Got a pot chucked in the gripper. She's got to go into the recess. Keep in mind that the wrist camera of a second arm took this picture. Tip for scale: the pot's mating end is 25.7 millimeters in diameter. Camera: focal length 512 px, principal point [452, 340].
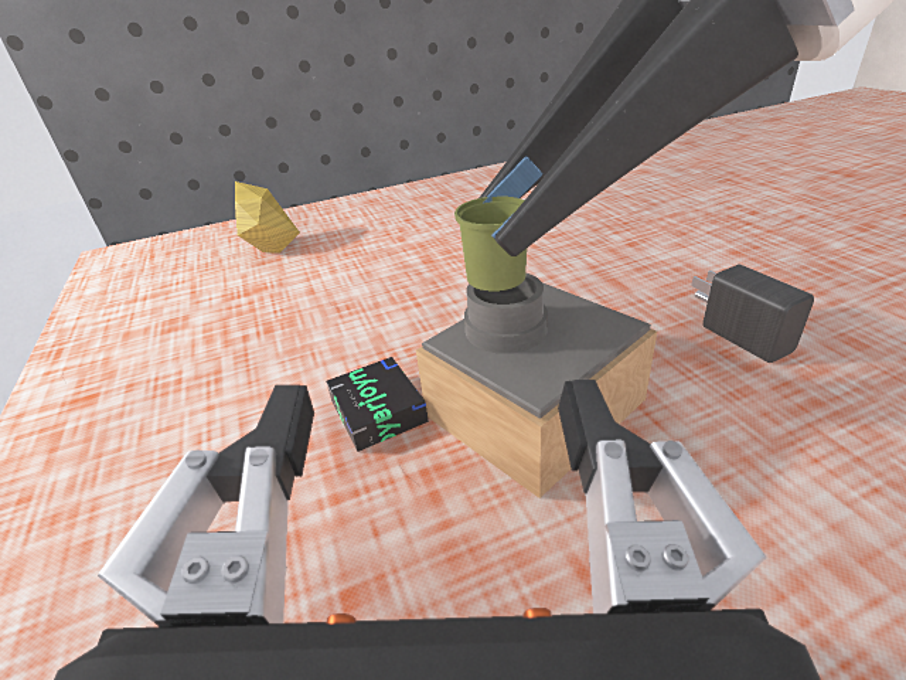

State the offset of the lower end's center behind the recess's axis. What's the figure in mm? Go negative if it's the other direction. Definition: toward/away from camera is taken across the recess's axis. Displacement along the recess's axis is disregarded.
-1.8
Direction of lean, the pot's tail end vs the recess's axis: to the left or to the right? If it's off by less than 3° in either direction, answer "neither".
neither
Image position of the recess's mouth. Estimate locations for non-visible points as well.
[504, 288]
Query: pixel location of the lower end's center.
[496, 276]
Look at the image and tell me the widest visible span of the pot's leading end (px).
58 px
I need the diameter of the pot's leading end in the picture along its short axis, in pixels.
28 px
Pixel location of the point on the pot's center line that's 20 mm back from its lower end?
[494, 233]
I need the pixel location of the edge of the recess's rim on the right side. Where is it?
[536, 286]
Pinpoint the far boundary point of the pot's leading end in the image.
[495, 263]
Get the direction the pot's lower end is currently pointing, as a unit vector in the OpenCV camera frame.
[0.08, 0.82, 0.57]
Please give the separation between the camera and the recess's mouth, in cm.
23.2 cm
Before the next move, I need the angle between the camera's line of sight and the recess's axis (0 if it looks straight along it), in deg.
60.5°
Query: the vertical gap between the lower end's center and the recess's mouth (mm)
7.1 mm
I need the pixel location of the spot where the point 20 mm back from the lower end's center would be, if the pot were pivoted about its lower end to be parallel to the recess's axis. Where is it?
[494, 233]
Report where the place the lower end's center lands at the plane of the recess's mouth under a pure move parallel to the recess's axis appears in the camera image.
[496, 290]
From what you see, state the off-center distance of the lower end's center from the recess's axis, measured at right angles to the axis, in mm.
4.0 mm
